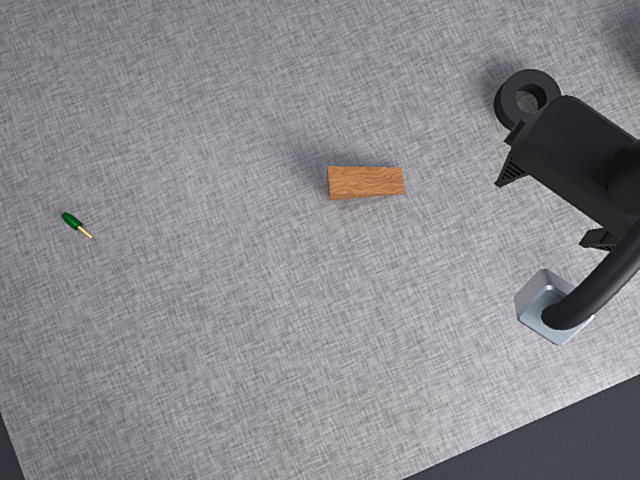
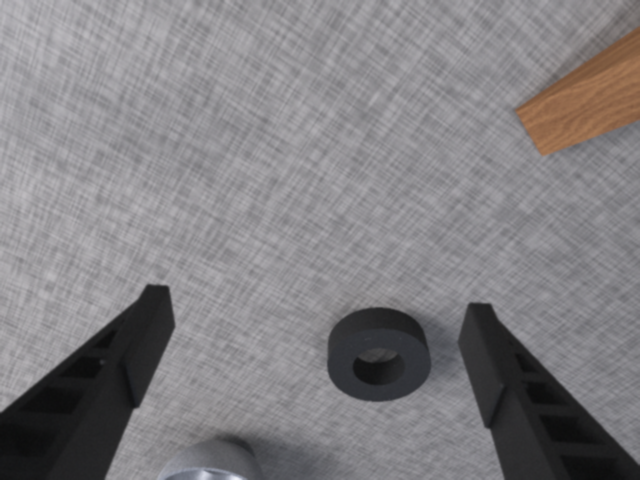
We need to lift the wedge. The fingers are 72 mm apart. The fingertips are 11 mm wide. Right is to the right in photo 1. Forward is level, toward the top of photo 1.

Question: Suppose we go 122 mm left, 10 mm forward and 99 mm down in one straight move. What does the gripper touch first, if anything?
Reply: The wedge
